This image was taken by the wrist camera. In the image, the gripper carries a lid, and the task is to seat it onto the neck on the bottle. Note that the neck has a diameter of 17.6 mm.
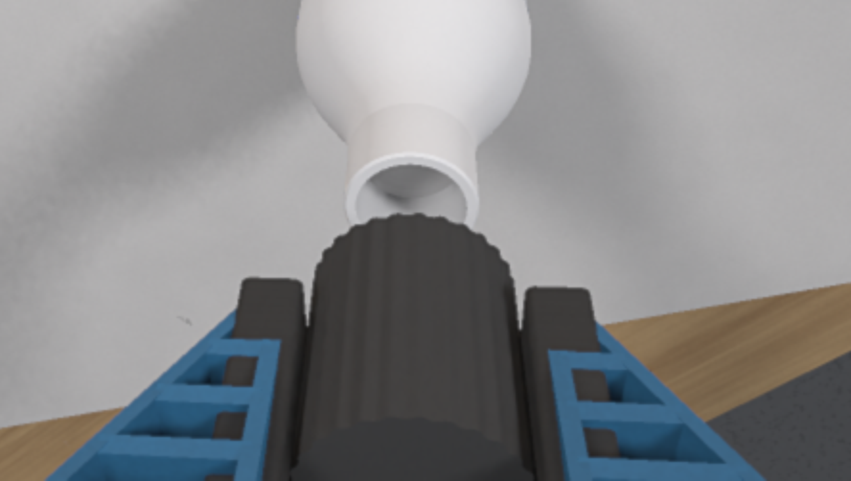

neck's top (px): x=411, y=208
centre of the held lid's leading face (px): x=412, y=289
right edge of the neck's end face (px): x=479, y=210
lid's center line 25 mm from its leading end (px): x=411, y=477
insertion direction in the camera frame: [0.09, -0.50, 0.86]
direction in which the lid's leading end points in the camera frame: [0.09, -0.50, 0.86]
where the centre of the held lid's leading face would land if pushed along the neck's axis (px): x=413, y=220

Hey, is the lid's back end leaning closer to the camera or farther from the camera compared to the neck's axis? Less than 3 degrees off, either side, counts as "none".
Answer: none

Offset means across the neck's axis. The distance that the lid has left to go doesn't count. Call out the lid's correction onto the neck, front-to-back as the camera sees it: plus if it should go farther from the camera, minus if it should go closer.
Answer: -2.0 mm

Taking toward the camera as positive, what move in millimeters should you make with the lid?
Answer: 2.0 mm

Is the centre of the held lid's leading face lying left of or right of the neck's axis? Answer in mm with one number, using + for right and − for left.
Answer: +0.3

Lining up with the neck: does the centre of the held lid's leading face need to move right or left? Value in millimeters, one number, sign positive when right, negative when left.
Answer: -0.3
